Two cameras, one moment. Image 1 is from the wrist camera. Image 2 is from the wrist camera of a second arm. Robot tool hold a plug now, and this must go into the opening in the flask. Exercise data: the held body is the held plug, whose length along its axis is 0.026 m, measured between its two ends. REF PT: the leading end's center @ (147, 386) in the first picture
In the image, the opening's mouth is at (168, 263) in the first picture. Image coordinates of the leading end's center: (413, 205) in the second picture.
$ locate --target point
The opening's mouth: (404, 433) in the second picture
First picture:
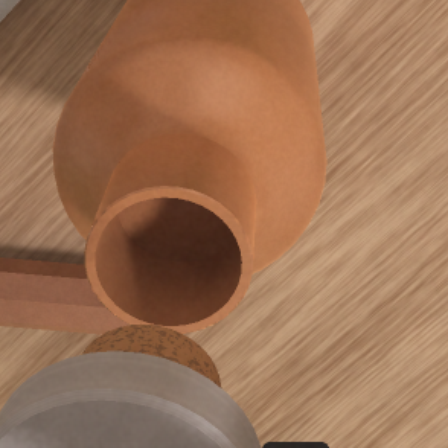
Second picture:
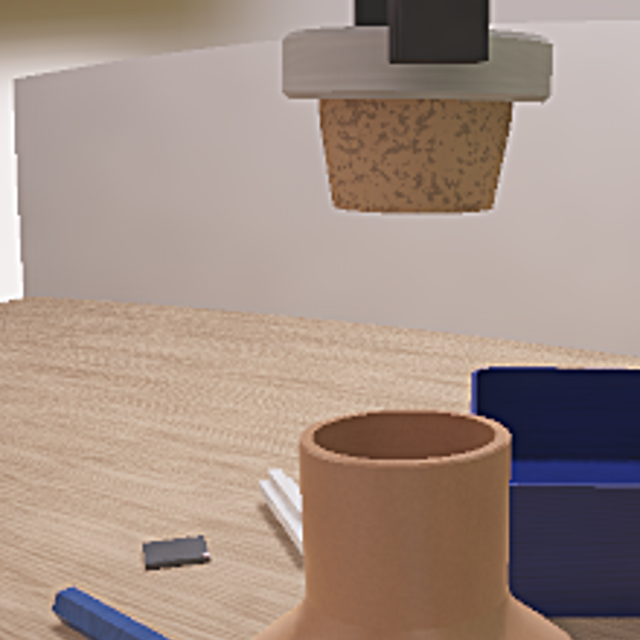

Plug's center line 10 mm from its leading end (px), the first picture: (136, 431)
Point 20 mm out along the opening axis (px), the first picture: (155, 323)
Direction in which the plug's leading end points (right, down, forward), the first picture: [0.04, -0.35, 0.94]
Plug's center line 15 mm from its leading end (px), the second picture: (415, 105)
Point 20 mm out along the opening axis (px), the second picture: (403, 305)
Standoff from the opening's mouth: 35 mm
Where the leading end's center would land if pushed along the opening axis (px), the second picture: (413, 432)
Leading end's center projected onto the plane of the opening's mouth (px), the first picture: (171, 270)
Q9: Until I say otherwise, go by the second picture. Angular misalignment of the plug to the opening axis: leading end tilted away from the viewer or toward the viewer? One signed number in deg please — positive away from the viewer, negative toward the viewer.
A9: 2
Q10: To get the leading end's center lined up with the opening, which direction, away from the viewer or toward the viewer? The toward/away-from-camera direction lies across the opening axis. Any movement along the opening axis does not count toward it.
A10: Toward
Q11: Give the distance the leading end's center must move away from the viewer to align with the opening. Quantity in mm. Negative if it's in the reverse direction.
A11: -1
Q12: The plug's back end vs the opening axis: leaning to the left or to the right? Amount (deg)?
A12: 1° right
